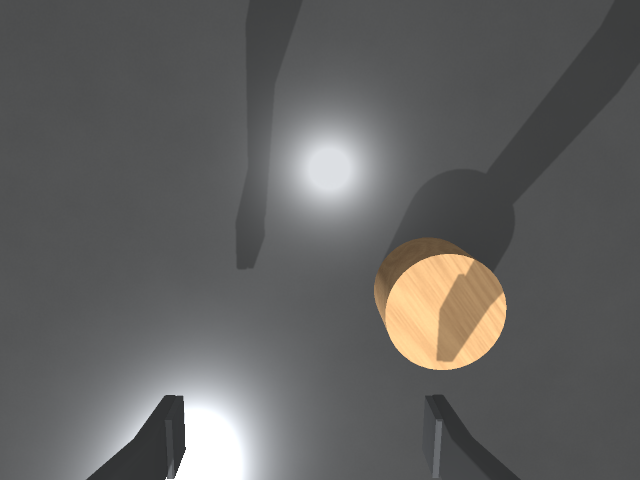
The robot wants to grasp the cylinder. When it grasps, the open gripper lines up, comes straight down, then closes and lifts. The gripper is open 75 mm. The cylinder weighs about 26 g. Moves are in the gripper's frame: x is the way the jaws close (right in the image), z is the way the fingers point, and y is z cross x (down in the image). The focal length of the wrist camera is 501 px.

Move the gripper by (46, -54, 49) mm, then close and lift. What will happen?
It slips out as the fingers close.

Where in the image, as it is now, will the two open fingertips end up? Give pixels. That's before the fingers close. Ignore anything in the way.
(329, 228) and (518, 229)

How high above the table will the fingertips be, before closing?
3 mm

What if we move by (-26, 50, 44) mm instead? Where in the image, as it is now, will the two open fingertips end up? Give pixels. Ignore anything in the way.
(151, 474) and (330, 473)
